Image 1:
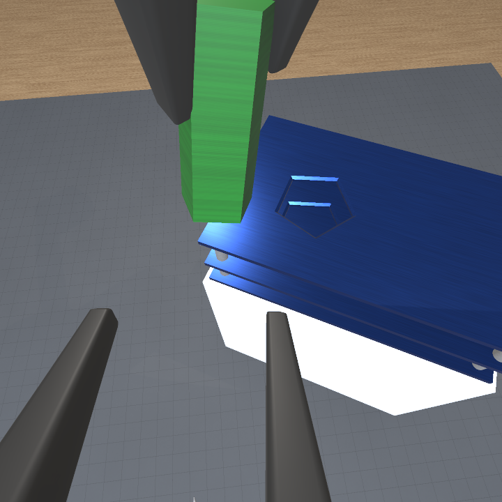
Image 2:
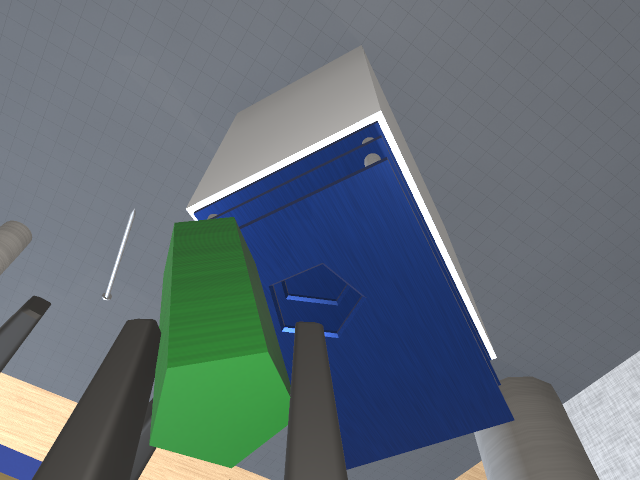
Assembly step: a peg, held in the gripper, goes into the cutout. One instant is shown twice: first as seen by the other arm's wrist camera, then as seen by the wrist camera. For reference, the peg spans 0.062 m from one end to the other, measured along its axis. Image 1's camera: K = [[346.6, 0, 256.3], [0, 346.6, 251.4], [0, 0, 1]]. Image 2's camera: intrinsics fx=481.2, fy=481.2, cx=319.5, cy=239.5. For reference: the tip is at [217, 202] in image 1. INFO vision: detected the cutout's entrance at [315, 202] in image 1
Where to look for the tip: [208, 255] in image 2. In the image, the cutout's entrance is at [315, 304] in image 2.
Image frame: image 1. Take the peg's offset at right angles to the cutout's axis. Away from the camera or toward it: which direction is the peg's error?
Toward the camera.
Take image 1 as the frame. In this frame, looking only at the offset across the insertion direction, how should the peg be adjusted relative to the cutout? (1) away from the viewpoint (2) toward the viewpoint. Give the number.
1
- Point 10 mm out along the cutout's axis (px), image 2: [314, 325]
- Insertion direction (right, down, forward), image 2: [0.02, -0.53, 0.85]
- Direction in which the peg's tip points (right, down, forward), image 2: [-0.25, -0.40, 0.88]
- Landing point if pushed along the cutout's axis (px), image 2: [212, 246]
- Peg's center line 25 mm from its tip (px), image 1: [219, 140]
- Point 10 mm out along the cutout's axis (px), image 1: [319, 185]
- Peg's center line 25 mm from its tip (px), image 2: [213, 300]
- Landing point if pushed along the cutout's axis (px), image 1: [218, 210]
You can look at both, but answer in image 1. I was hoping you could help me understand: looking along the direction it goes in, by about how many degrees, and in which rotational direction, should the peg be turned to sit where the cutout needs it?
28° counterclockwise
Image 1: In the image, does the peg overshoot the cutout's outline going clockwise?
Yes.
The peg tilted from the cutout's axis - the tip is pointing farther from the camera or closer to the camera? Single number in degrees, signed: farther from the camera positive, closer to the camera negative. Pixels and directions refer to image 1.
-16
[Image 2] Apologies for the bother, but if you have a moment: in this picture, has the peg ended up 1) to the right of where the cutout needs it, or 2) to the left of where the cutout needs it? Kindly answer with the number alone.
2
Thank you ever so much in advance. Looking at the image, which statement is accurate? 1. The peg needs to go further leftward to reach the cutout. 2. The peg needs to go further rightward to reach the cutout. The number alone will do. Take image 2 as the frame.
2
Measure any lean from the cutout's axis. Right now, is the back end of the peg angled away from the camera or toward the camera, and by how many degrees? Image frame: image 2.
Toward the camera, 10 degrees
